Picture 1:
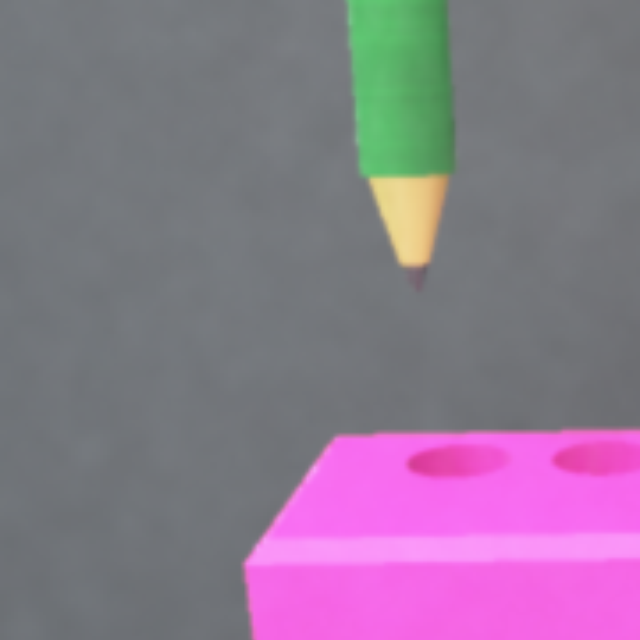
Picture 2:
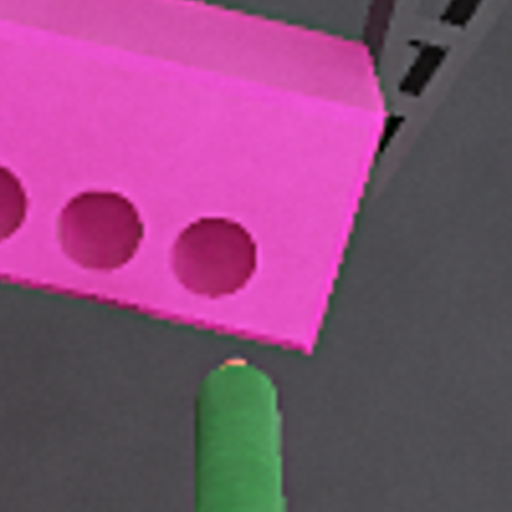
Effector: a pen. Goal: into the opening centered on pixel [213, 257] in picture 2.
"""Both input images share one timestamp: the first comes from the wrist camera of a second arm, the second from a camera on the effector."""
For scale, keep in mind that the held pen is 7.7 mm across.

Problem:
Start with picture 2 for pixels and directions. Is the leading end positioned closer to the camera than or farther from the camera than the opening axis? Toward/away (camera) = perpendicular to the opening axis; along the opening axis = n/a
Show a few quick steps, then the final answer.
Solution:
Picture 2: leading end at [235, 359], opening at [213, 257]
Picture 1: leading end at [416, 291], opening at [458, 460]
Let g be the gap along the axis, d the offset away from picture 2's camera, and s the offset to the right in picture 2
s ≈ 1.7 mm
In picture 2 it looks 9.9 mm out along the axis: 0.36 g + 0.93 d - 0.01 s = 9.9
In picture 1 it looks 14.1 mm out along the axis: 0.95 g + 0.31 d - 0.05 s = 14.1
Solving: g = 13.1 mm, d = 5.6 mm
Answer: Farther
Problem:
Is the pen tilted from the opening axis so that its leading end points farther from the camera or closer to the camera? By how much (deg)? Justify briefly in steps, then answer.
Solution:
Leading end at [235, 359]
20 mm back along its center line: [237, 451]
If it were straight, that would be at [240, 450]
The difference has a component of 0.8 px farther from the camera
At about 9.92 px/mm, that's 0.8 / 9.92 = 0.1 mm
Its back end leans asin(0.1 / 20) = 0° that way
Answer: 0°
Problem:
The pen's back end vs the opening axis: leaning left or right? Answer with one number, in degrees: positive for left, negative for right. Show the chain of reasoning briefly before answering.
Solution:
Leading end at [235, 359]
20 mm back along its center line: [237, 451]
If it were straight, that would be at [240, 450]
The difference has a component of 2.9 px left
At about 11.16 px/mm, that's 2.9 / 11.16 = 0.3 mm
Its back end leans asin(0.3 / 20) = 1° that way, so its leading end points right
Answer: 1
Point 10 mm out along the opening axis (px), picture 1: [450, 341]
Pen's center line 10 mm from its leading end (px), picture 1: [408, 168]
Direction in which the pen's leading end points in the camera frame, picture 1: [0.02, 0.95, 0.32]
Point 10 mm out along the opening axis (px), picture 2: [215, 295]
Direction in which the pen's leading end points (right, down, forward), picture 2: [0.03, -0.55, 0.84]
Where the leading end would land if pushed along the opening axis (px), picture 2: [232, 307]
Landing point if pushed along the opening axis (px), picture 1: [428, 443]
